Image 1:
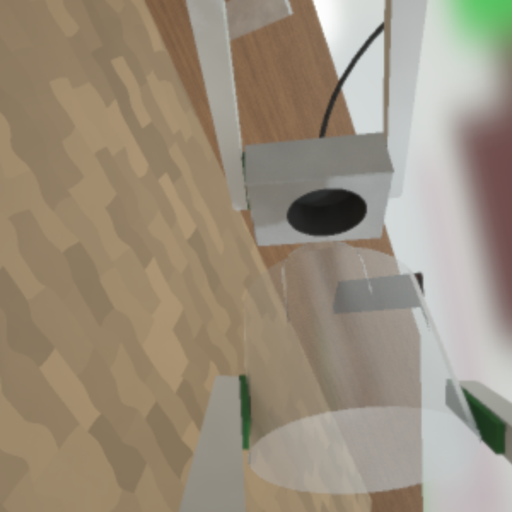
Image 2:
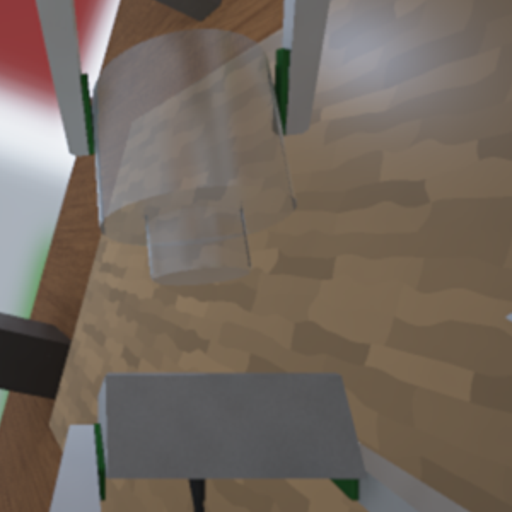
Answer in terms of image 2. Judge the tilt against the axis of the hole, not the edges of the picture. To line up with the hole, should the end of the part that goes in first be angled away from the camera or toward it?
toward
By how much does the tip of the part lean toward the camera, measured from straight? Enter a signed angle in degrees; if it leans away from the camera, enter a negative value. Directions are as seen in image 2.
-10°
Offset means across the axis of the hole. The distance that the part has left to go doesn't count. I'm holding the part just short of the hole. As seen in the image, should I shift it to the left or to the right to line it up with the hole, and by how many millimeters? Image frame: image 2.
To the left, 7.4 mm
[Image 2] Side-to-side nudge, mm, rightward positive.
-7.4 mm
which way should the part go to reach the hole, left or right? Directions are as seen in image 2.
left
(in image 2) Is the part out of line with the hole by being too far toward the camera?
Yes
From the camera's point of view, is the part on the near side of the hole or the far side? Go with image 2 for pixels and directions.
The near side.
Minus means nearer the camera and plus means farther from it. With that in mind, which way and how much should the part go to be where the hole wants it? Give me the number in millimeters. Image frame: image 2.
+6.6 mm
